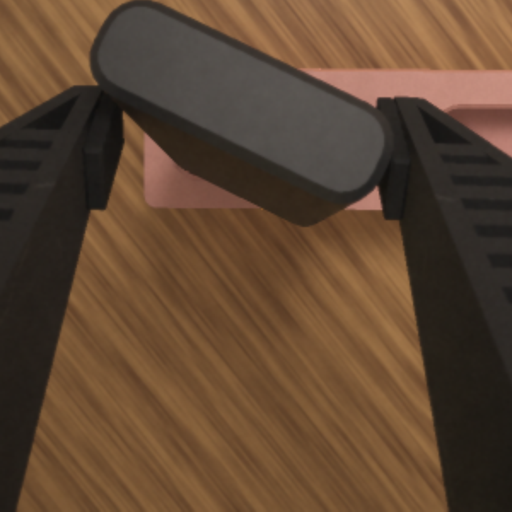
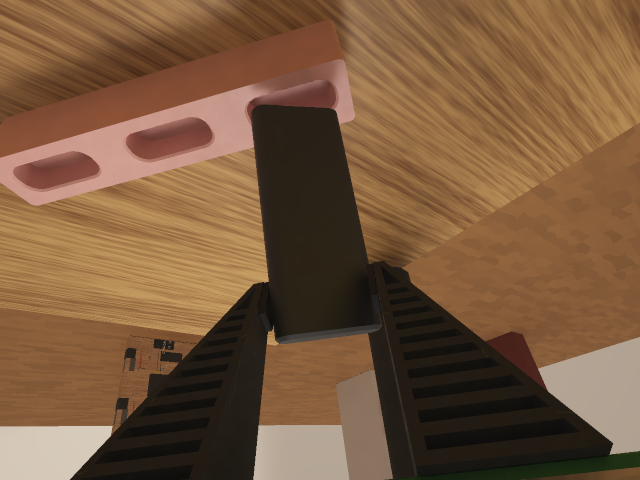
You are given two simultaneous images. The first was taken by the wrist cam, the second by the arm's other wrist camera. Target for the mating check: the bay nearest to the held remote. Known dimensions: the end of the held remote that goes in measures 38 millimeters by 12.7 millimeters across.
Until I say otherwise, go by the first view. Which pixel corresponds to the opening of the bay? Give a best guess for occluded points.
x=260, y=142

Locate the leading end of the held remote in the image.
x=251, y=172

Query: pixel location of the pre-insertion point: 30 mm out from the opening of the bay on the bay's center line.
x=257, y=157

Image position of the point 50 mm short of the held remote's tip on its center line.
x=247, y=145

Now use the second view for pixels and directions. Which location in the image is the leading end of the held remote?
x=294, y=114

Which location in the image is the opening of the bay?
x=291, y=106

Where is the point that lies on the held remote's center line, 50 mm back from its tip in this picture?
x=311, y=216

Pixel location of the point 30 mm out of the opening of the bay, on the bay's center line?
x=297, y=149

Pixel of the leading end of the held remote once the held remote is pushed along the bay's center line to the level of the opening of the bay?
x=291, y=95

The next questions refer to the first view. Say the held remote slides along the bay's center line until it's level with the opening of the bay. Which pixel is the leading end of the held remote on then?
x=253, y=164

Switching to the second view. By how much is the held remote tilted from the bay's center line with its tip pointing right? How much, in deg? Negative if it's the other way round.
-1

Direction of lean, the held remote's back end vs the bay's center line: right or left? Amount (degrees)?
Right, 1°

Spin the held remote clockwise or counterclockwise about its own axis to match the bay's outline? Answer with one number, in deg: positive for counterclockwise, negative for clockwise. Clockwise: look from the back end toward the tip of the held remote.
26

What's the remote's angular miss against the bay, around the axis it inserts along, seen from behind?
26 degrees clockwise

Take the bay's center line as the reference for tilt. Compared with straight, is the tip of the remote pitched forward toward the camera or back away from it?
The tip is pitched forward toward the camera.

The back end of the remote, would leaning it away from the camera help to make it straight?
No

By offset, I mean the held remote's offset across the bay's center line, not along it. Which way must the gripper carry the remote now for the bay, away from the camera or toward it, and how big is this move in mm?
Away from the camera, 5.6 mm.

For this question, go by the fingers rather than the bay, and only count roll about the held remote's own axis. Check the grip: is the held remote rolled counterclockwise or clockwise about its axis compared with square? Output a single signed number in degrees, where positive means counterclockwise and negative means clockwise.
-24

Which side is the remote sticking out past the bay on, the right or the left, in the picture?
right

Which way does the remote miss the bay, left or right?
right

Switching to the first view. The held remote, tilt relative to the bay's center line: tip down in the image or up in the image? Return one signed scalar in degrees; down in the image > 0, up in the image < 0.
13

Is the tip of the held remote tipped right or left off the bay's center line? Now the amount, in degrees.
Left, 1°
